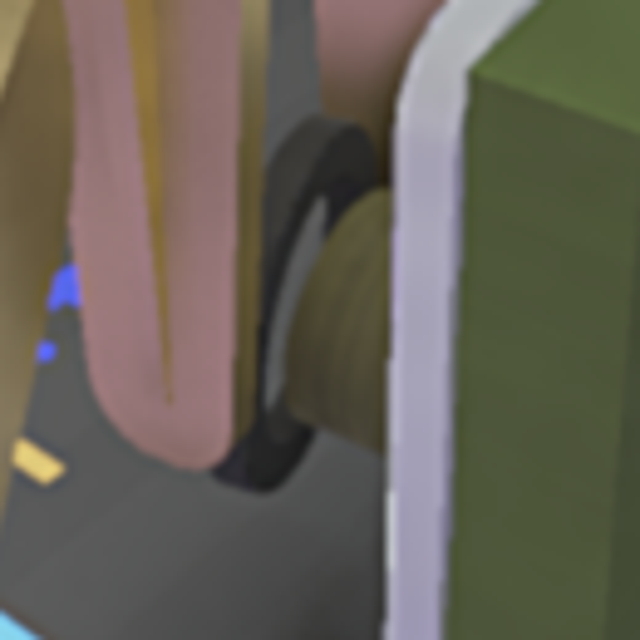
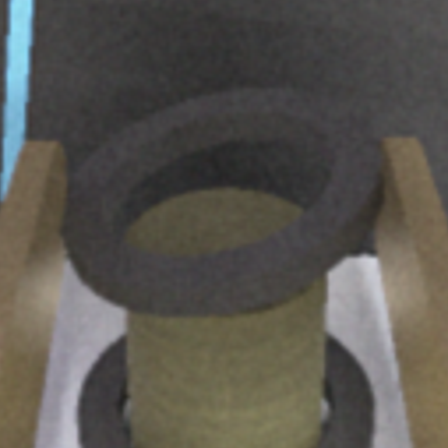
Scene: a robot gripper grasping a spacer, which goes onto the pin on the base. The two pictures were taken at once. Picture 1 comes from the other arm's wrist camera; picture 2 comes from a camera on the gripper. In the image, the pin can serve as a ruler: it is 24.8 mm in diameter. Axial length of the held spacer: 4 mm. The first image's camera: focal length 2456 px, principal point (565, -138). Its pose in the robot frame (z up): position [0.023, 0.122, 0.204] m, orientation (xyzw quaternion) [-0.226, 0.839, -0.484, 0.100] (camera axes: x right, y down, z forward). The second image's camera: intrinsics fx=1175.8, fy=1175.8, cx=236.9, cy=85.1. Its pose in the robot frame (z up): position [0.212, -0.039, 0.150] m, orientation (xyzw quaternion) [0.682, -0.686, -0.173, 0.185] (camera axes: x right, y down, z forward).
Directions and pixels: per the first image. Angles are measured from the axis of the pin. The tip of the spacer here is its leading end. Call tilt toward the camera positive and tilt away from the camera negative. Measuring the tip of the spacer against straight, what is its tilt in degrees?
-10°
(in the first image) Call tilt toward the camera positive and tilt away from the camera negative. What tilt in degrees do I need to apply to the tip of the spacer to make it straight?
+10°
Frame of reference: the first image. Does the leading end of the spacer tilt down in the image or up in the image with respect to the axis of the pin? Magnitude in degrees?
8 degrees up
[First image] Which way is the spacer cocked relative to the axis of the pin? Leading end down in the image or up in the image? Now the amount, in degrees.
8 degrees up
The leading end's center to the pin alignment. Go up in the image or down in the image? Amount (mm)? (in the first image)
1.6 mm up
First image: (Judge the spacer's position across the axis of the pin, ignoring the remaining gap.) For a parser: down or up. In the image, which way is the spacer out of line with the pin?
down
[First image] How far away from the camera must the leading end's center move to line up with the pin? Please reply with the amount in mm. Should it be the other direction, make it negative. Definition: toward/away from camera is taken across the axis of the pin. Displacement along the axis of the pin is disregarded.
-1.8
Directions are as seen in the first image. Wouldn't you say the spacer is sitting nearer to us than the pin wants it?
No
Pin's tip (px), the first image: (350, 304)
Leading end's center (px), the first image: (315, 307)
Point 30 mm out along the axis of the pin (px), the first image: (112, 205)
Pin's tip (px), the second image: (225, 248)
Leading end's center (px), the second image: (225, 206)
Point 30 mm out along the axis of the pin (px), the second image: (223, 22)
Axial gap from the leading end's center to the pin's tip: 4.3 mm
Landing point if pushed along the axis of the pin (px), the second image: (225, 235)
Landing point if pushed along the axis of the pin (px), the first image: (351, 322)
